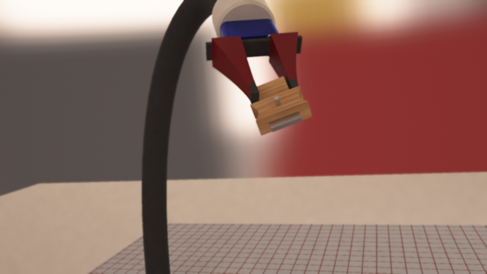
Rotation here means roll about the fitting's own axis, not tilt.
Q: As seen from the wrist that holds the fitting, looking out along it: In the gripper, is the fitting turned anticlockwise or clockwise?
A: Clockwise

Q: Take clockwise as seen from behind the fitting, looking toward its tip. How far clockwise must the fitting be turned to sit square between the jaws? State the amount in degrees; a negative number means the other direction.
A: -19

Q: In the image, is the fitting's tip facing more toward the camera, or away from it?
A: Toward

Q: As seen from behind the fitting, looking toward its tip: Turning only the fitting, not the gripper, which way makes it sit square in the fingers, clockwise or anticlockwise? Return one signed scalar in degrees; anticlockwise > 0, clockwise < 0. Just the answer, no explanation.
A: 19
